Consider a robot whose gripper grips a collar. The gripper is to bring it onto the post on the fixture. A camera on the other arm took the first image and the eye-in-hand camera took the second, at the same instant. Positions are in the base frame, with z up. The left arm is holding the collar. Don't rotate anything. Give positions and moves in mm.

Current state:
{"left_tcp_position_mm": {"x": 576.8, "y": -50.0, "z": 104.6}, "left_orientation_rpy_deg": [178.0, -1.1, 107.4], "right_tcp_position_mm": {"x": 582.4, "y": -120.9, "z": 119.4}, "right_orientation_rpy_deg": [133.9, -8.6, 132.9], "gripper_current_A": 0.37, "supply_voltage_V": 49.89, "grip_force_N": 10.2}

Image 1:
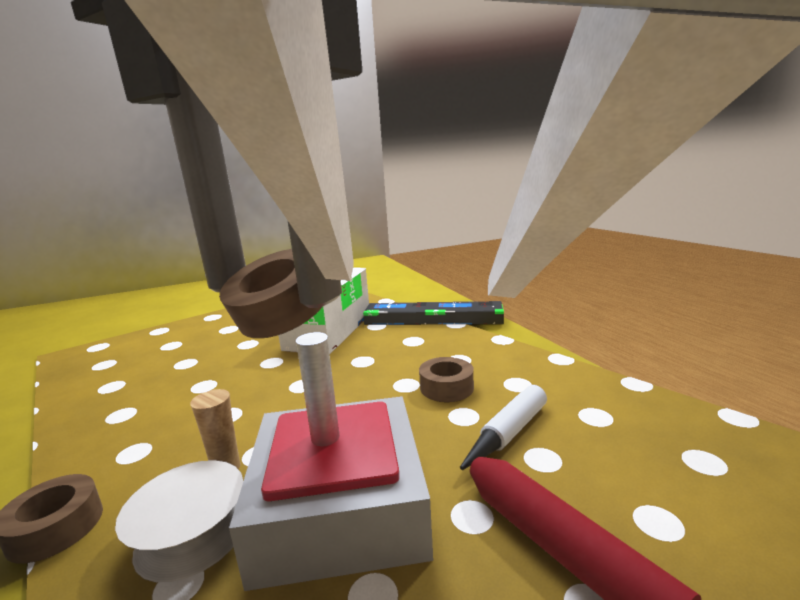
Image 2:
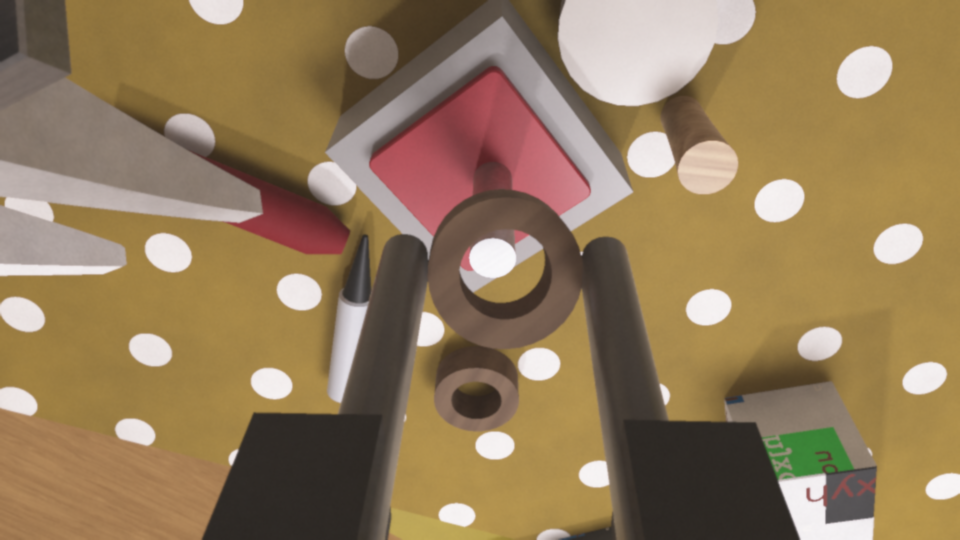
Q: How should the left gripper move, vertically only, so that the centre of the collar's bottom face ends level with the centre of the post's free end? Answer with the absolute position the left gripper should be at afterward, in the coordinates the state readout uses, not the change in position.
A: {"x": 576.8, "y": -50.0, "z": 88.1}

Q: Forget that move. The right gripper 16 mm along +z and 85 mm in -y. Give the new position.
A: {"x": 582.4, "y": -205.9, "z": 135.4}

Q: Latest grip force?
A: 10.2 N
